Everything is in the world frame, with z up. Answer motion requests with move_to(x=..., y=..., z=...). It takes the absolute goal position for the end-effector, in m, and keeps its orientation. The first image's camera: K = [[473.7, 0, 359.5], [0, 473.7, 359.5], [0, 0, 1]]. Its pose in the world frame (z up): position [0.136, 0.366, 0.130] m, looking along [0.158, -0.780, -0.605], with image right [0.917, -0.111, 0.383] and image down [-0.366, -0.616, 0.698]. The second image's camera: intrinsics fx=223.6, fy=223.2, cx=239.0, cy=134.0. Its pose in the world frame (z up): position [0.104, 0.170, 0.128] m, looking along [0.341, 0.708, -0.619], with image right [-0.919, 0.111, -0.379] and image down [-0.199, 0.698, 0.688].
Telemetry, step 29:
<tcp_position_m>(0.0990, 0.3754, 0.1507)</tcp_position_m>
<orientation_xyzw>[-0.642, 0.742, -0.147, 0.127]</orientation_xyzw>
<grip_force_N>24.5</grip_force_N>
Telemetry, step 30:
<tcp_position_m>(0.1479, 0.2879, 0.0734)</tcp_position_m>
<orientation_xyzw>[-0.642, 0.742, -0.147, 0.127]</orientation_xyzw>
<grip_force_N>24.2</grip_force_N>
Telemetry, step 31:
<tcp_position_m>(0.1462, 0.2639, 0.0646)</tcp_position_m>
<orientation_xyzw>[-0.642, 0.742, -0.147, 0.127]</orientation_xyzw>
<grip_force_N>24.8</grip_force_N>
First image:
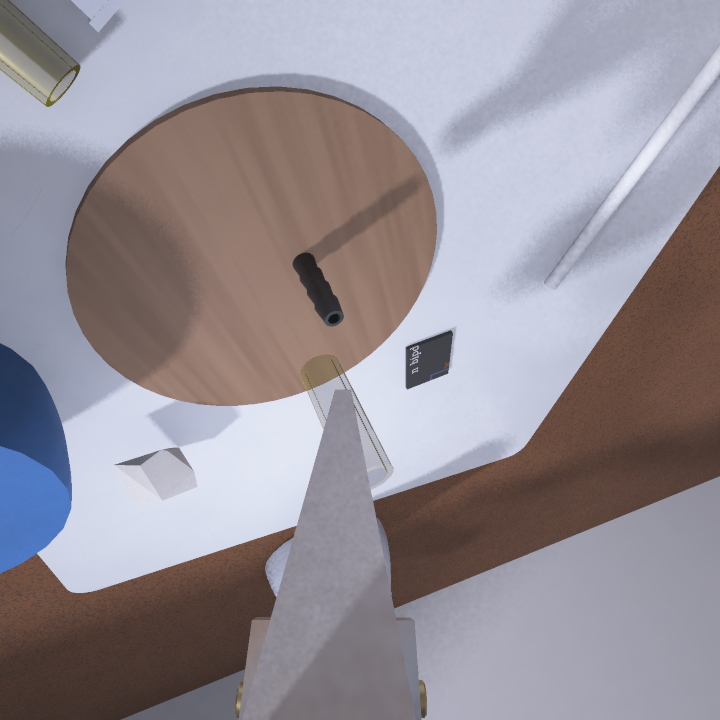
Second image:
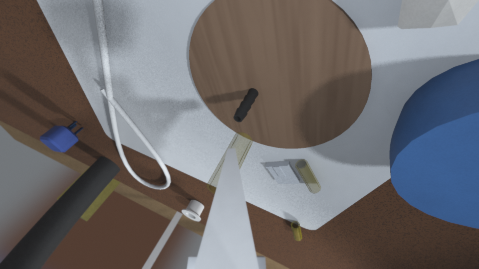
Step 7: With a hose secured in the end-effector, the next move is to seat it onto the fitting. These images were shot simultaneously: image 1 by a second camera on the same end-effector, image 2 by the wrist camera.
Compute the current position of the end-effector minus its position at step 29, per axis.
(0.0472, -0.1115, -0.0861)
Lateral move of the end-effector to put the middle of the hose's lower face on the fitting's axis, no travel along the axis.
move_to(x=0.1565, y=0.2640, z=0.0646)
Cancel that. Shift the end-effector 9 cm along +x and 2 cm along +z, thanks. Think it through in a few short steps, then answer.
Now at (0.1462, 0.2639, 0.0646)
Move by (0.0900, 0.0000, 0.0200)
x: 0.1462 + 0.0900 = 0.2362
y: 0.2639 + 0.0000 = 0.2639
z: 0.0646 + 0.0200 = 0.0846
Final answer: move_to(x=0.2362, y=0.2639, z=0.0846)
